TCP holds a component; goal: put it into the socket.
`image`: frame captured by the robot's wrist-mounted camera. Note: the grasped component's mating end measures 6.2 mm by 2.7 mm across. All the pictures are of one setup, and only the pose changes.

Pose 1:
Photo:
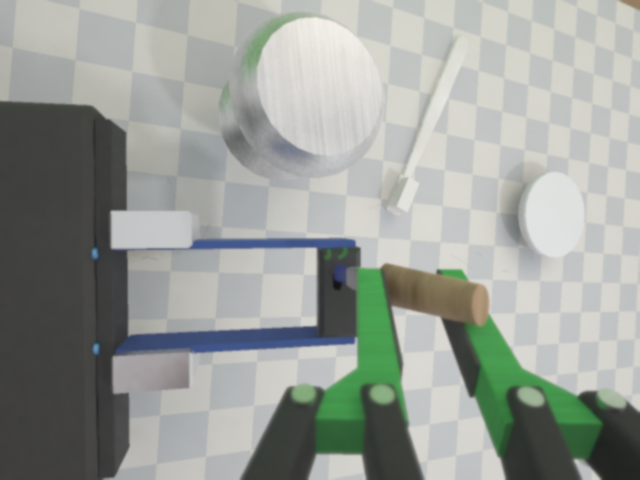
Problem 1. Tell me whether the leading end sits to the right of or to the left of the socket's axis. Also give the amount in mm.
0 mm
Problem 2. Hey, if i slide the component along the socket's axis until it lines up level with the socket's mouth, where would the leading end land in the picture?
(337, 272)
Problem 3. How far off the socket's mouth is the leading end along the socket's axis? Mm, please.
Unclear from nearly end-on: about 0 to 11 mm. A look from the side would help.

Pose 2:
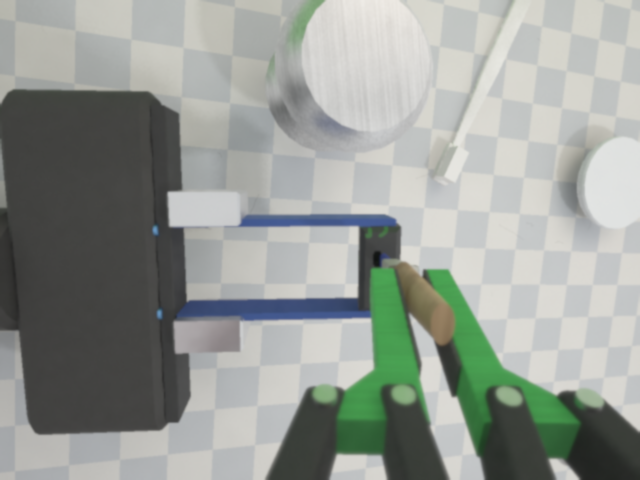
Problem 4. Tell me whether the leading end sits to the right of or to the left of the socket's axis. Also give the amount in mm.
right, 2 mm
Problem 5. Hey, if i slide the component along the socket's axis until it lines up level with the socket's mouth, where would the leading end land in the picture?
(382, 259)
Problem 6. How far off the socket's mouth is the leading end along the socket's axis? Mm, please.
Unclear from nearly end-on: about 0 to 14 mm. A look from the side would help.

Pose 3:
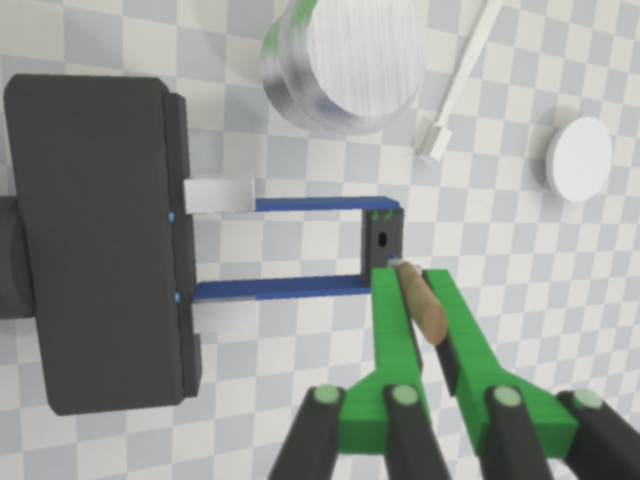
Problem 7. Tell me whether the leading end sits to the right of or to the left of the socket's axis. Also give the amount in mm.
0 mm
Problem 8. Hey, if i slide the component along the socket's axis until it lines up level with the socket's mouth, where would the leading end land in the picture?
(382, 249)
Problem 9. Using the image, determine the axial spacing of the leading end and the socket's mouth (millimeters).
18 mm

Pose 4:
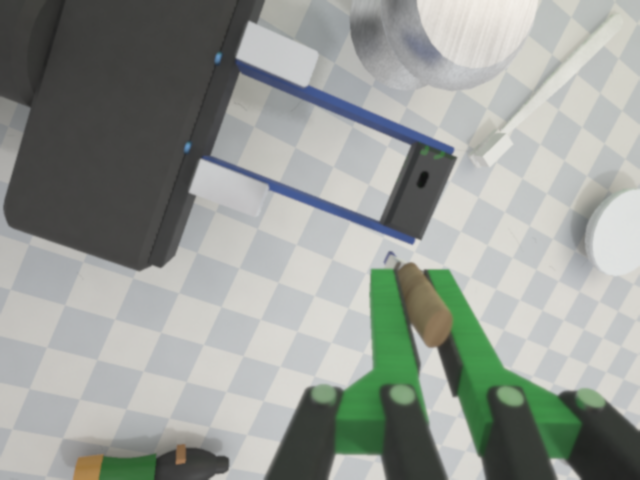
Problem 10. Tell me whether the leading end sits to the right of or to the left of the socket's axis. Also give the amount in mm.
left, 13 mm
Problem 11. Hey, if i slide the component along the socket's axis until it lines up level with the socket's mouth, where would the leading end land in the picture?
(388, 257)
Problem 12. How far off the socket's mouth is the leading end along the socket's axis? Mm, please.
Unclear from nearly end-on: about 0 to 12 mm. A look from the side would help.

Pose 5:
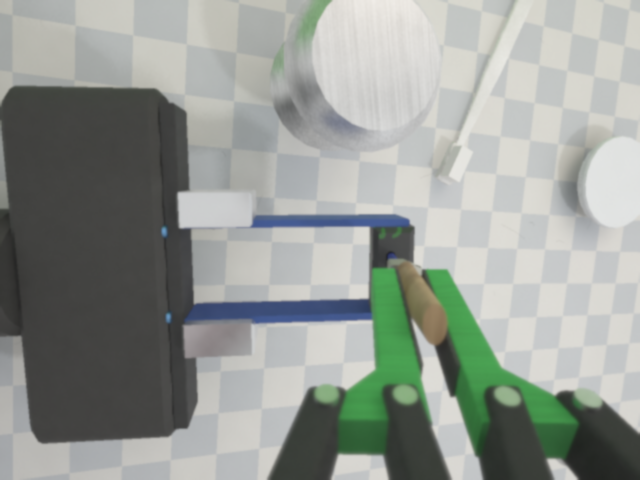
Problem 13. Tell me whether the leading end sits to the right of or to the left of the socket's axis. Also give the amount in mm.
0 mm
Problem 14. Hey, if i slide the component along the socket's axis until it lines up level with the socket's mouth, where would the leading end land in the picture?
(390, 260)
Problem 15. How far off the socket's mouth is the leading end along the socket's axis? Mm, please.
Unclear from nearly end-on: about 0 to 11 mm. A look from the side would help.

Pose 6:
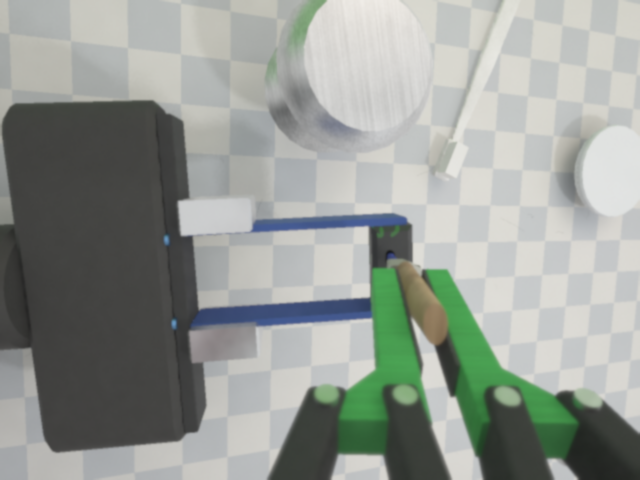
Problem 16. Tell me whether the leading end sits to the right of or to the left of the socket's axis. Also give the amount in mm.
0 mm
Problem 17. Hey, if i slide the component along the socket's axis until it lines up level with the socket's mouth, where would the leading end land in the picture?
(389, 259)
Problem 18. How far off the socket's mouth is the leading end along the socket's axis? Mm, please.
Unclear from nearly end-on: about 0 to 14 mm. A look from the side would help.
